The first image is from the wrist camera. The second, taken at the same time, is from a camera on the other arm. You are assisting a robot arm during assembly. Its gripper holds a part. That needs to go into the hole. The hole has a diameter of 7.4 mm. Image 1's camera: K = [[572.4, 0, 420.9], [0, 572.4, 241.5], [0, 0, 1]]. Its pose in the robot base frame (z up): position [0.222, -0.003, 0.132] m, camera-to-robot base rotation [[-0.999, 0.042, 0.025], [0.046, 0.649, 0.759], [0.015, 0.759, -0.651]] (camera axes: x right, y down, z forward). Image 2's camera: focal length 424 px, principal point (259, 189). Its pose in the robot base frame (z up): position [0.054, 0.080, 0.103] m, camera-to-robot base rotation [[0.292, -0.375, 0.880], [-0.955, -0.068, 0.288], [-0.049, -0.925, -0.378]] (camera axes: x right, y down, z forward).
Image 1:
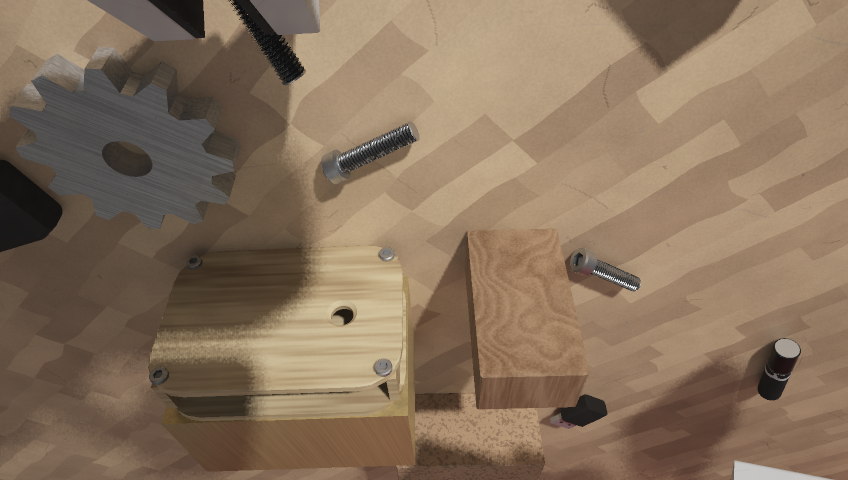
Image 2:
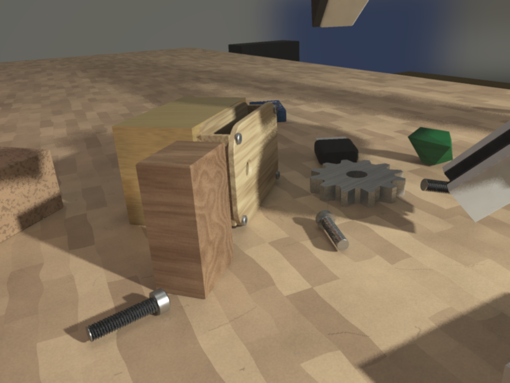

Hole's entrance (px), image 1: (341, 313)
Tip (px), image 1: (294, 77)
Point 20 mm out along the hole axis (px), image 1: (331, 275)
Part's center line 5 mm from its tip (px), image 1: (281, 56)
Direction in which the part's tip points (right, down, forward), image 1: [0.46, 0.72, 0.51]
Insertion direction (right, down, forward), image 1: [0.05, 0.65, 0.76]
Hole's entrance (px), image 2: (248, 168)
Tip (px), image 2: (423, 184)
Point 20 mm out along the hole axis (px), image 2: (285, 170)
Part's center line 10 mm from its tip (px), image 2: (442, 187)
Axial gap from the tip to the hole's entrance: 8.6 cm
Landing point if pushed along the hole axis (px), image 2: (247, 174)
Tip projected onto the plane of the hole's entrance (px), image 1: (351, 308)
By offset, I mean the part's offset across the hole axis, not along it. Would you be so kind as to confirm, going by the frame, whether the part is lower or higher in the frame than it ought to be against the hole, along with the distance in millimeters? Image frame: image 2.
Lower, 3 mm
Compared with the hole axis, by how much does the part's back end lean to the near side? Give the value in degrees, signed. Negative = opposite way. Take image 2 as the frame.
-28
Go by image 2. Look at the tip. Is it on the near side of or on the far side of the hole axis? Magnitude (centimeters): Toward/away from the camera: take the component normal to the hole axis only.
0.2 cm to the near side
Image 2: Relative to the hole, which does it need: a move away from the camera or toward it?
away
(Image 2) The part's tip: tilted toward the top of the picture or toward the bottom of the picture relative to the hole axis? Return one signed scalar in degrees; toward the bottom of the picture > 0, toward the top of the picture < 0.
-4
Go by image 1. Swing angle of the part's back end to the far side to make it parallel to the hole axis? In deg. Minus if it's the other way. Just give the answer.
-20
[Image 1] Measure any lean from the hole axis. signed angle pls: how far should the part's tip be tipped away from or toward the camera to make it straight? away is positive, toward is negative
+20°
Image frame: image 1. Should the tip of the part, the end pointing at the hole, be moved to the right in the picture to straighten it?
No
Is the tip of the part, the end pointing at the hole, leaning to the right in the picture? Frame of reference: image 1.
Yes
